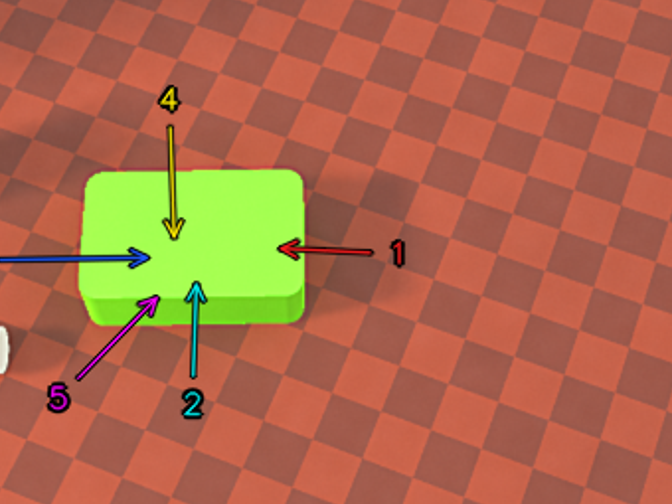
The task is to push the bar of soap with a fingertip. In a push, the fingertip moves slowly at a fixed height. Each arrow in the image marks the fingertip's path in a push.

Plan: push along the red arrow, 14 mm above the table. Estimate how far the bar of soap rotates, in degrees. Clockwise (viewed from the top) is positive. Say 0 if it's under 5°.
0
